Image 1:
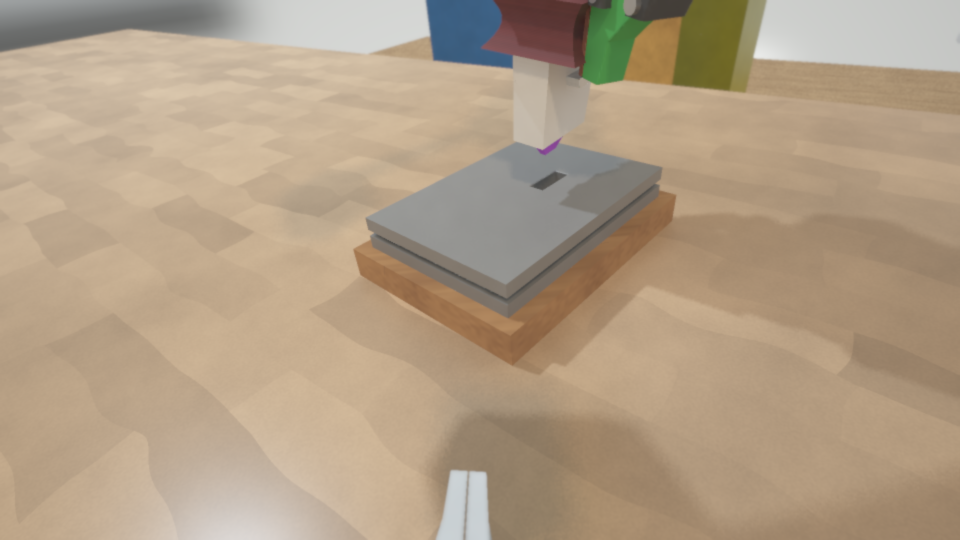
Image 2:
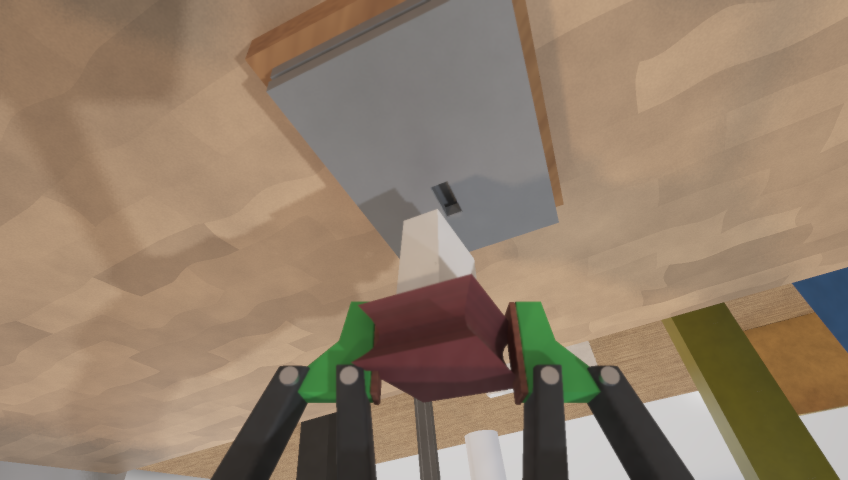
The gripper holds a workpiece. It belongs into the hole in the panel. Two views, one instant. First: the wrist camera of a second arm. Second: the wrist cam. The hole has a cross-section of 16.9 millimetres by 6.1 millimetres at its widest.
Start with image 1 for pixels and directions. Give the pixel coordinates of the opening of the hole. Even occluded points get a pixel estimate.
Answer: [549, 179]

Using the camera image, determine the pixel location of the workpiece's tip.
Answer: [548, 150]

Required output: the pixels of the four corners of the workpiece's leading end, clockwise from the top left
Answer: [540, 153], [551, 146], [555, 147], [545, 155]

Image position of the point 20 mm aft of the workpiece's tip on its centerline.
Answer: [553, 96]

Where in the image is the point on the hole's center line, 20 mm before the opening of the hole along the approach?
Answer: [549, 130]

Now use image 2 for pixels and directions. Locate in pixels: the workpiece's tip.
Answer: [440, 223]

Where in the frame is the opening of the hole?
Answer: [447, 200]

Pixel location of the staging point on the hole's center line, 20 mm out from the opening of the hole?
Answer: [454, 240]

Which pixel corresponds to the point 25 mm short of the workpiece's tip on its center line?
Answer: [442, 285]

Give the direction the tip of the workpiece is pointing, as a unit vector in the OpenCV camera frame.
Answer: [0.00, -0.81, 0.59]

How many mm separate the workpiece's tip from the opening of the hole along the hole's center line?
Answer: 14.2 mm

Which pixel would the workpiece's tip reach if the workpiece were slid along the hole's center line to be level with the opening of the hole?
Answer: [435, 195]

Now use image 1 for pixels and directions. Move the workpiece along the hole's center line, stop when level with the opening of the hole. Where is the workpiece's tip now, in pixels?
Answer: [548, 185]

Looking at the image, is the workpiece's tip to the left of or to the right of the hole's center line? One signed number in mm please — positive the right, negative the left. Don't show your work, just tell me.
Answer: -0.3

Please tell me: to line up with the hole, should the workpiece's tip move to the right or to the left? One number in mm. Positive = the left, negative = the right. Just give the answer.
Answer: -0.3

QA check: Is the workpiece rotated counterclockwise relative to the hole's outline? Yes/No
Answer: Yes

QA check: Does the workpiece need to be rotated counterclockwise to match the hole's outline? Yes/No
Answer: No

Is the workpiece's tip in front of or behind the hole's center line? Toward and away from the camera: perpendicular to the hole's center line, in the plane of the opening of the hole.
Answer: in front

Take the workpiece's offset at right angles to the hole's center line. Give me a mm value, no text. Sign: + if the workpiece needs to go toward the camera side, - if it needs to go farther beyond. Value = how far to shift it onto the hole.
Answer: -5.3

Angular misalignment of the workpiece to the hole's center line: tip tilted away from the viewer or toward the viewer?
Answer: away

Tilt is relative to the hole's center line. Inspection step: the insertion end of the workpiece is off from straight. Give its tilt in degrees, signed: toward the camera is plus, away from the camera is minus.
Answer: -4°

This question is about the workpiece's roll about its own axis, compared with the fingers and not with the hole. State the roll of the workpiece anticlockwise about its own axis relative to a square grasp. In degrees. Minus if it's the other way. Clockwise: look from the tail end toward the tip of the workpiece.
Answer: +28

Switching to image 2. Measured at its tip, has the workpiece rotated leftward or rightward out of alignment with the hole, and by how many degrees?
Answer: Rightward, 6°

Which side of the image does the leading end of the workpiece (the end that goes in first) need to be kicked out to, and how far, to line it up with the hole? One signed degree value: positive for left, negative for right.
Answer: 6°

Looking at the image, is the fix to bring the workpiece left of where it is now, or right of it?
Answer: The fix is to bring it right.

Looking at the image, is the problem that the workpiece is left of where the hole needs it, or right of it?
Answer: It's left of it.
